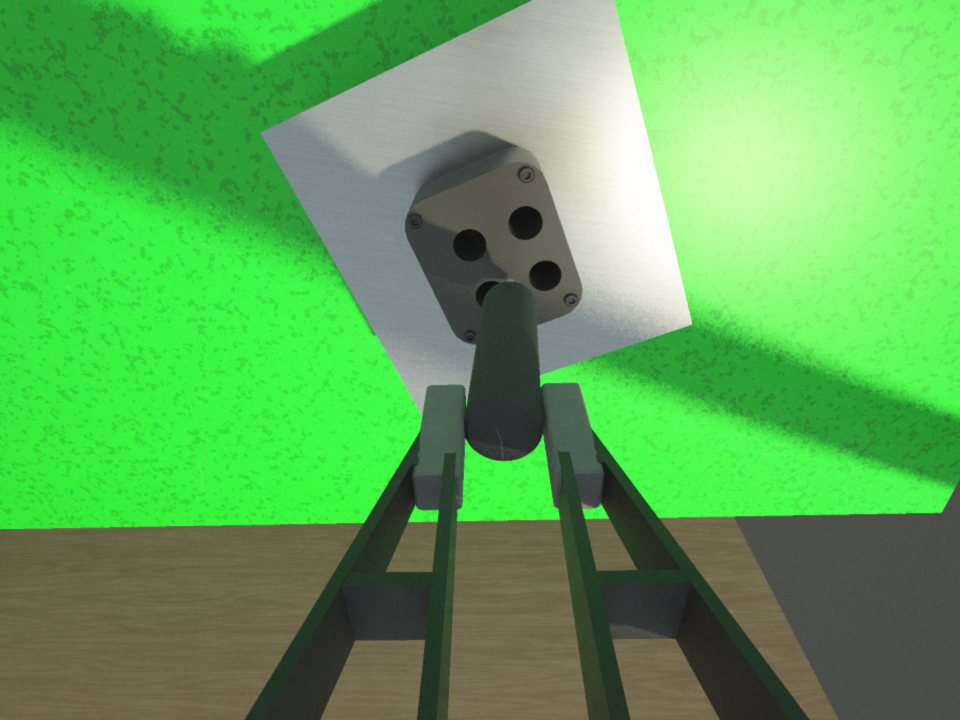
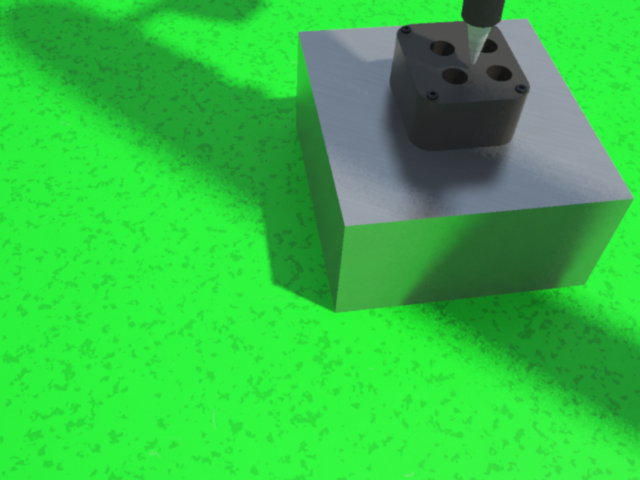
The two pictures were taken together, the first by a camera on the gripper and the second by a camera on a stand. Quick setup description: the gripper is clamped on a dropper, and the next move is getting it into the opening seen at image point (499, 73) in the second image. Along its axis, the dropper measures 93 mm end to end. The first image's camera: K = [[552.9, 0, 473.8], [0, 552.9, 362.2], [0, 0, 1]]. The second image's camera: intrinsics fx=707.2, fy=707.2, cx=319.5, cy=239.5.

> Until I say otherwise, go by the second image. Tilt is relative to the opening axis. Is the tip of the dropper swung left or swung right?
It's swung right.
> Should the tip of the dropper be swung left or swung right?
It should be swung left.
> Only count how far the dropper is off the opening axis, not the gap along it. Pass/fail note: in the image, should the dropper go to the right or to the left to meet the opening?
To the right
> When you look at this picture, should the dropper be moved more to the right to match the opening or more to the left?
right
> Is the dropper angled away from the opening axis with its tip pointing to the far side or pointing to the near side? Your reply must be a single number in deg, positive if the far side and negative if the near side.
-2
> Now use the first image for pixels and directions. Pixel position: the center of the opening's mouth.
[545, 275]
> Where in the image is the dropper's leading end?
[510, 281]
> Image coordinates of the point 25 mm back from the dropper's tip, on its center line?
[509, 308]
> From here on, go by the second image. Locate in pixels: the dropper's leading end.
[472, 62]
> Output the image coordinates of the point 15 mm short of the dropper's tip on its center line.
[478, 33]
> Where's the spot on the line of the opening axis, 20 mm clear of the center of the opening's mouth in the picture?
[510, 35]
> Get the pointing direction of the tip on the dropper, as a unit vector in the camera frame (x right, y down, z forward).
[0.00, 0.67, 0.74]
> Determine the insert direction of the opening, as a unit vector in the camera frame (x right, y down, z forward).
[-0.04, 0.63, 0.77]
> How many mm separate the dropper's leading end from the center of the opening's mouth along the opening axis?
4 mm
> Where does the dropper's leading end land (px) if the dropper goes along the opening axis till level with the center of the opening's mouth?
[471, 69]
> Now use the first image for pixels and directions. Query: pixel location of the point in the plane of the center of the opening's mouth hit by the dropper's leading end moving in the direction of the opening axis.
[509, 277]
